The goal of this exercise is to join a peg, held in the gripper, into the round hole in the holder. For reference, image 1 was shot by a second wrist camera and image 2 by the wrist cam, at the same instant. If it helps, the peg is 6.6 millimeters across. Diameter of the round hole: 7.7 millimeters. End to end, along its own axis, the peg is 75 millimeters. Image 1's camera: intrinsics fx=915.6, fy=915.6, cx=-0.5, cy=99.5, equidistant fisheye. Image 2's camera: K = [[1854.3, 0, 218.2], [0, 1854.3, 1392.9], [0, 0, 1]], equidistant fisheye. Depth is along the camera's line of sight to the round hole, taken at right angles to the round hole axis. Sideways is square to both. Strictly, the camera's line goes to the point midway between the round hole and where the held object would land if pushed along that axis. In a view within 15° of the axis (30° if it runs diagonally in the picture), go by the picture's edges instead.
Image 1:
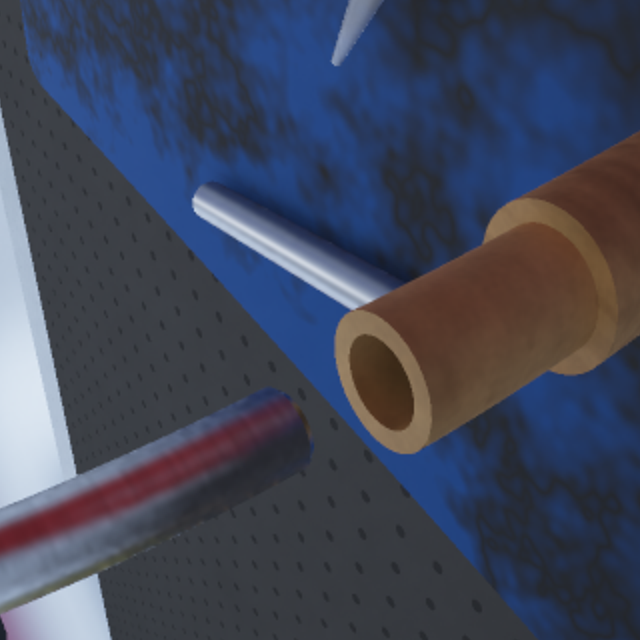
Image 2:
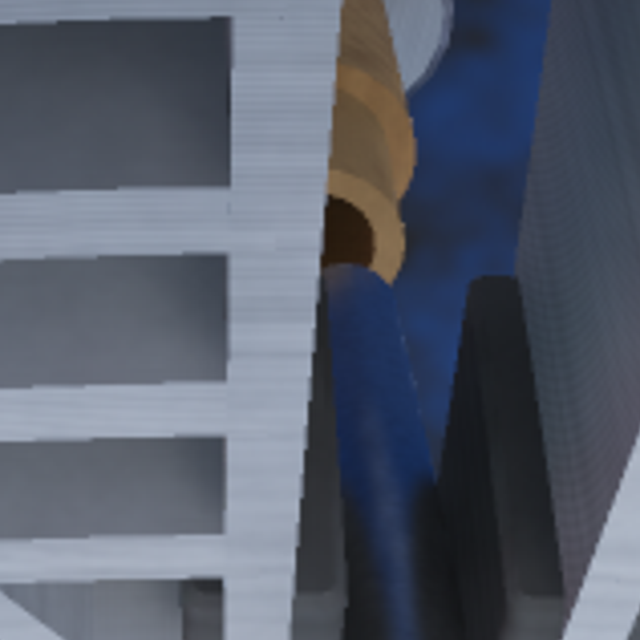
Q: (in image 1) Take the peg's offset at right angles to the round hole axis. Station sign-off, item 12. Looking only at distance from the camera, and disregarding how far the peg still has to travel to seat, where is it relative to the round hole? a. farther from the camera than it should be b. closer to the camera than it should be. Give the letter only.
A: a
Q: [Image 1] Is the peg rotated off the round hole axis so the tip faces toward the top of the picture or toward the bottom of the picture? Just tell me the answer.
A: up
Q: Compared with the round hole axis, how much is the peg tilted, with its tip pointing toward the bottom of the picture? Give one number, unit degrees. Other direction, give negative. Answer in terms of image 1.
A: -2
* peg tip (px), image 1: [292, 424]
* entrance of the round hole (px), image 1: [380, 383]
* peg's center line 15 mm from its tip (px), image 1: [102, 517]
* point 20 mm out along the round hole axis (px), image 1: [130, 501]
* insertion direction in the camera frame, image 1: [0.93, -0.28, 0.23]
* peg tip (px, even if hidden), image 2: [343, 305]
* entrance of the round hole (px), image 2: [317, 244]
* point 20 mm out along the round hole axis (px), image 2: [327, 379]
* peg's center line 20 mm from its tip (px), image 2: [367, 450]
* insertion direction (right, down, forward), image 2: [0.01, -0.86, 0.51]
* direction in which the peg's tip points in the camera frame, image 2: [-0.01, -0.85, 0.53]
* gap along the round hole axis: 6.7 mm
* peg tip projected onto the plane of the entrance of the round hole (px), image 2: [339, 263]
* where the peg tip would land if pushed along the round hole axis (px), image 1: [367, 386]
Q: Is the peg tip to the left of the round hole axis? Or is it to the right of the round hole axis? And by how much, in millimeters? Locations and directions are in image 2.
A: 1.4 mm right
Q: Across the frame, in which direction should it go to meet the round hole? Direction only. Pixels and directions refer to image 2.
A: left
